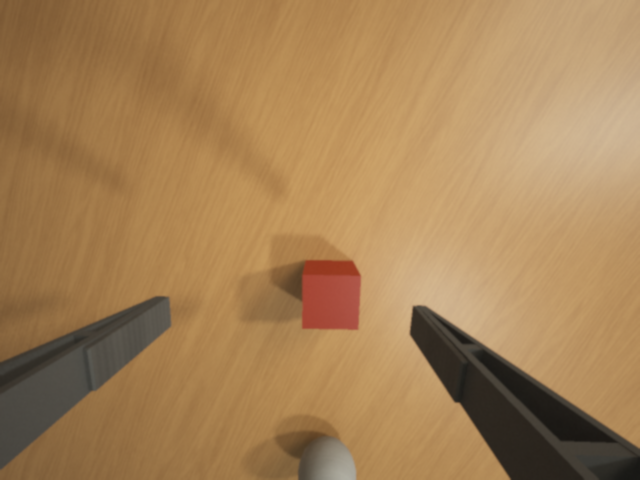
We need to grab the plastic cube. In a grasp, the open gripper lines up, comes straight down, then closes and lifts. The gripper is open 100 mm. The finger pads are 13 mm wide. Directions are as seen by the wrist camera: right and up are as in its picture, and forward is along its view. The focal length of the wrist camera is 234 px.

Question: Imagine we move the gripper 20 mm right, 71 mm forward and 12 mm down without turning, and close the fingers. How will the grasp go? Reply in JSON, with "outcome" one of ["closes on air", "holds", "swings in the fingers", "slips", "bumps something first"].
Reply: {"outcome": "holds"}

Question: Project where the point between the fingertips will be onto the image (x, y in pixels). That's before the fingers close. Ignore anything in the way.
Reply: [330, 301]

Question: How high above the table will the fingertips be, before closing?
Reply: 27 mm

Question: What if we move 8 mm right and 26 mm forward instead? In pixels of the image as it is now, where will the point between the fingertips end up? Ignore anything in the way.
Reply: [312, 299]

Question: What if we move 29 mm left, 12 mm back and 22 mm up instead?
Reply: [210, 264]

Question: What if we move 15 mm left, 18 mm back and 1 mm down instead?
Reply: [240, 334]

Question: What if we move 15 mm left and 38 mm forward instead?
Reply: [272, 294]

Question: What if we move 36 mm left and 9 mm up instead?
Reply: [205, 294]

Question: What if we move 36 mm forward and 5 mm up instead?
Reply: [299, 286]

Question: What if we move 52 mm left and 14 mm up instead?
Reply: [167, 281]

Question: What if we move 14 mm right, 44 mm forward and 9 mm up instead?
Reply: [322, 277]
